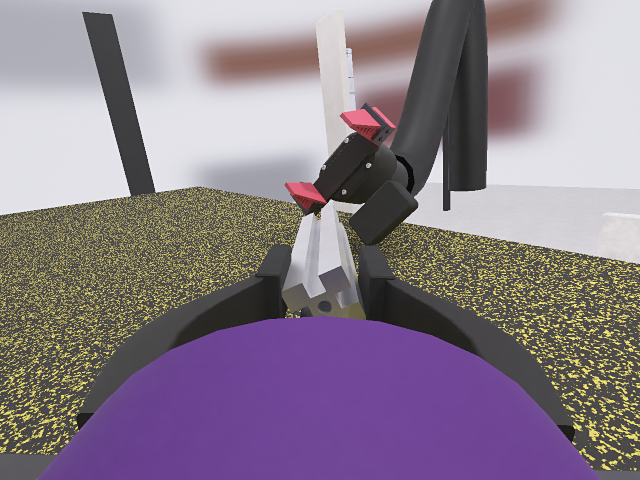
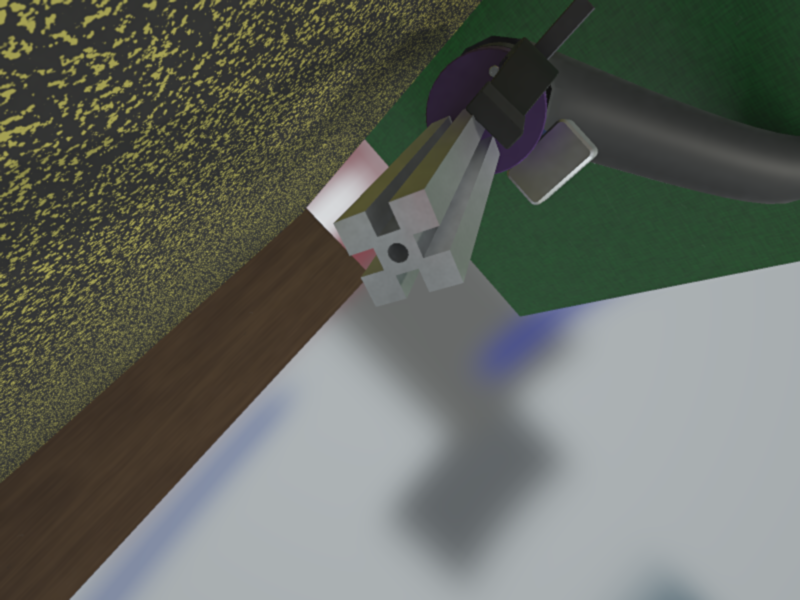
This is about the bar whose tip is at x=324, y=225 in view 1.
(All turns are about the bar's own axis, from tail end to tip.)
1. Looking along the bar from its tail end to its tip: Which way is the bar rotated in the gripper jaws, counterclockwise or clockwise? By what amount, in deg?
26° counterclockwise
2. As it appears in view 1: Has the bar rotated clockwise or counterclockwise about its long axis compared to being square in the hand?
counterclockwise
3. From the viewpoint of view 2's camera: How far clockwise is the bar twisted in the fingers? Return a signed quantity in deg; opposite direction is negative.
26
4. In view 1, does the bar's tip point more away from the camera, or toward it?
away
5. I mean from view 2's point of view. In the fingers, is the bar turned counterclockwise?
no
